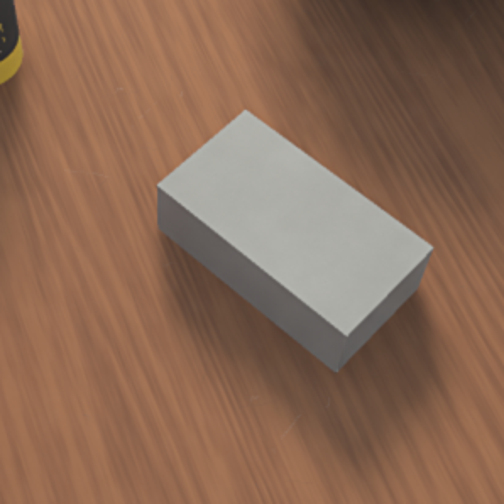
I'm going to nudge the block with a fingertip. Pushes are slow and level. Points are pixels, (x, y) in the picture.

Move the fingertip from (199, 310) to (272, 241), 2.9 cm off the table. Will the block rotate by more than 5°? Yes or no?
No
